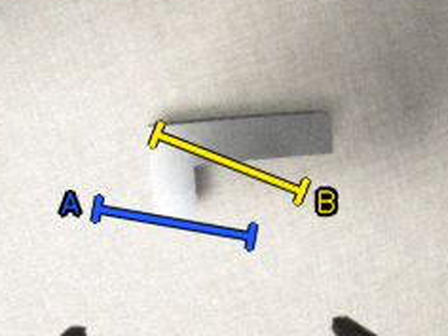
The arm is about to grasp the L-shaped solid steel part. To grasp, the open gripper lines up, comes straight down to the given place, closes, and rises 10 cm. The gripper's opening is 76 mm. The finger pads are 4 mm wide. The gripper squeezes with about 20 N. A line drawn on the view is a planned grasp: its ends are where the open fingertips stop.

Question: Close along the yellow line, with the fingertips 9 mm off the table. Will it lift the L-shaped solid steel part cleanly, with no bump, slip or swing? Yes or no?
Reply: No
